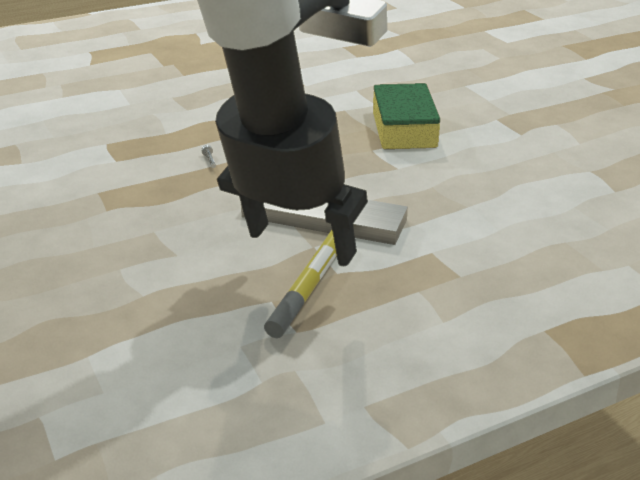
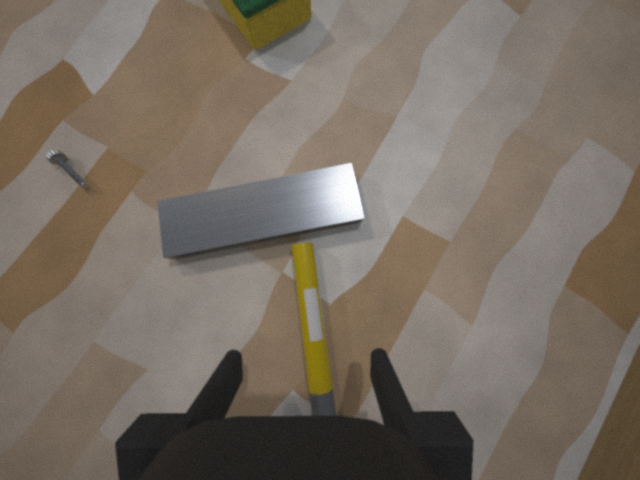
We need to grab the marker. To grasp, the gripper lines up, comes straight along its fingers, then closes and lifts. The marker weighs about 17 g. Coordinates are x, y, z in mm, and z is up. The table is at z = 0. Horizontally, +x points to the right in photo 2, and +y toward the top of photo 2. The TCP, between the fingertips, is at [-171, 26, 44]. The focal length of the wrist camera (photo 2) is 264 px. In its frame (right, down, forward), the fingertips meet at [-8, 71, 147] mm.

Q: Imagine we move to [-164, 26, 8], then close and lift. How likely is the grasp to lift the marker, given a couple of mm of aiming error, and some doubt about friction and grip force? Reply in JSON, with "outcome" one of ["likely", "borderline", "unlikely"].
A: {"outcome": "likely"}

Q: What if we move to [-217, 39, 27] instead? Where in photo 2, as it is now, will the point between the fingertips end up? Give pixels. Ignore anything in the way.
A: [235, 335]

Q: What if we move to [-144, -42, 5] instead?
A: [351, 456]
